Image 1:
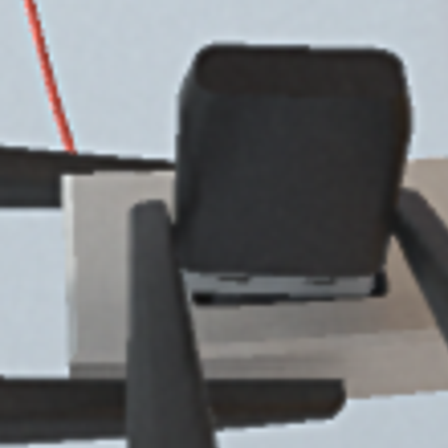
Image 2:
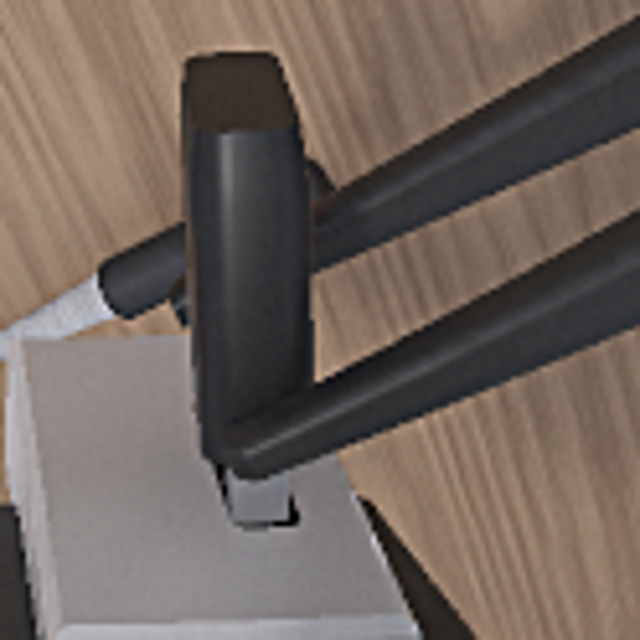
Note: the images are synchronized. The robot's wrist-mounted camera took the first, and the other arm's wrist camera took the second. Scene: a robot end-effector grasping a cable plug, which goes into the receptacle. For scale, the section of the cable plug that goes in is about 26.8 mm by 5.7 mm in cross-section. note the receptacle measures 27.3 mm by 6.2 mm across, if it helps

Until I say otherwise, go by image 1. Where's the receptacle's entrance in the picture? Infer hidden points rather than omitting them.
(289, 283)

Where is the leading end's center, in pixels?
(274, 279)

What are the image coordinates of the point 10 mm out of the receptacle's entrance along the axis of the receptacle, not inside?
(297, 241)

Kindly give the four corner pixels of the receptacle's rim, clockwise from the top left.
(191, 270), (381, 258), (388, 294), (194, 306)

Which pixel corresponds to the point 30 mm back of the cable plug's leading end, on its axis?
(294, 123)

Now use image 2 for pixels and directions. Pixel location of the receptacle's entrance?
(243, 459)

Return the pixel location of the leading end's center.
(250, 457)

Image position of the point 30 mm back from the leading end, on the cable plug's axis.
(242, 177)

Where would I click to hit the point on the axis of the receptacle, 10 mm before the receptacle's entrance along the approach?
(251, 371)

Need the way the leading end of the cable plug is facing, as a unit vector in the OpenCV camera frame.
[0.10, 0.95, 0.30]

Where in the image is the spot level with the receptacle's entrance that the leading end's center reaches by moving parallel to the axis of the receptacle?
(249, 469)

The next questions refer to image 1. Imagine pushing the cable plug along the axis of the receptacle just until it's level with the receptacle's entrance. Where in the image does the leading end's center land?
(273, 285)

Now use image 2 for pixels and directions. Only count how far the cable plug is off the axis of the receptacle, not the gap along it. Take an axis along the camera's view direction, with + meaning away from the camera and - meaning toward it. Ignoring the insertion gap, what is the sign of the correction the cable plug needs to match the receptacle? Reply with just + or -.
+

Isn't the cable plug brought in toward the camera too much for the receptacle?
Yes

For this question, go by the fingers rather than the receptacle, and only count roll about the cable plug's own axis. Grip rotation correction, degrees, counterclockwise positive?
+6°

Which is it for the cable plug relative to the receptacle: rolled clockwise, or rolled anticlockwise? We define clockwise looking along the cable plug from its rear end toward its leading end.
Clockwise

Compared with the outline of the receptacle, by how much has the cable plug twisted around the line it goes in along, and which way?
Clockwise, 6°.

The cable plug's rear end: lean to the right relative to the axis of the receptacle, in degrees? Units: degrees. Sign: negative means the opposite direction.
-6

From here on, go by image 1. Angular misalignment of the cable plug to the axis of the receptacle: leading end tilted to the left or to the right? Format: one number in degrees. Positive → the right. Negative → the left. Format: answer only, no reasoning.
1
